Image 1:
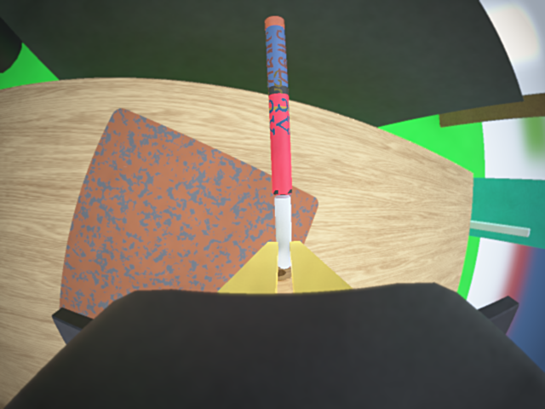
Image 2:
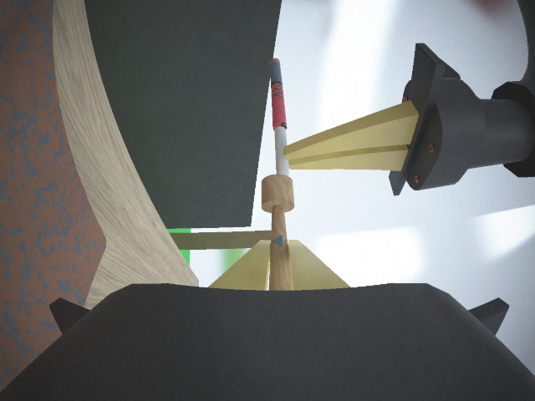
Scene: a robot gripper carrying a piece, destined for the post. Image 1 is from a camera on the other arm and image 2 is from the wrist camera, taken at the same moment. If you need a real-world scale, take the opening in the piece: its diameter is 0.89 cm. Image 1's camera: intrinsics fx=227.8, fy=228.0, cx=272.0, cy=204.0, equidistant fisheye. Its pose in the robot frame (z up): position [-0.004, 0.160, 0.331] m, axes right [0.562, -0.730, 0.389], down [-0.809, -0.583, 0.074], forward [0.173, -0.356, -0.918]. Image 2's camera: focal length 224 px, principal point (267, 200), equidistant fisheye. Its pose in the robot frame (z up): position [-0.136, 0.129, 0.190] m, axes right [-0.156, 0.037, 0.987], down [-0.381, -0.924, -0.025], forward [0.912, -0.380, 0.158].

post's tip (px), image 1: (284, 266)
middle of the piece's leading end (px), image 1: (278, 272)
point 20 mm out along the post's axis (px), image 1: (285, 296)
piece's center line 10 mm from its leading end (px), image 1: (278, 287)
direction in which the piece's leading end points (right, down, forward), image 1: [-0.04, -0.98, -0.18]
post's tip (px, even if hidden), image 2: (282, 176)
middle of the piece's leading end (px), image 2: (276, 182)
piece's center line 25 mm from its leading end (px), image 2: (278, 221)
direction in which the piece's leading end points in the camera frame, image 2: [-0.01, -0.90, 0.44]
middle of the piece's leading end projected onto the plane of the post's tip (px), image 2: (276, 174)
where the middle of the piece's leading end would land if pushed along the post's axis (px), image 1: (278, 264)
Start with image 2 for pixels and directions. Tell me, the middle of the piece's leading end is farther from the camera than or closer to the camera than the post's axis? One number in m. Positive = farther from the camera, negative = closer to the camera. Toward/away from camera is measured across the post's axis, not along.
-0.003
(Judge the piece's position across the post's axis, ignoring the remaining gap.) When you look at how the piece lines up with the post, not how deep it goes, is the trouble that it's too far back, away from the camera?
No
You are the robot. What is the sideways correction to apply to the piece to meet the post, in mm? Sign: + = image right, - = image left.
+4 mm
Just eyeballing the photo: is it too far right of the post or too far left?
It's too far left.
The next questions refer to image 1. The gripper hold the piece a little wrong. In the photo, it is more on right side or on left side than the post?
Left side
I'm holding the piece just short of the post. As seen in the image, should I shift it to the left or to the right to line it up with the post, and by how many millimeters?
To the right, 4 mm
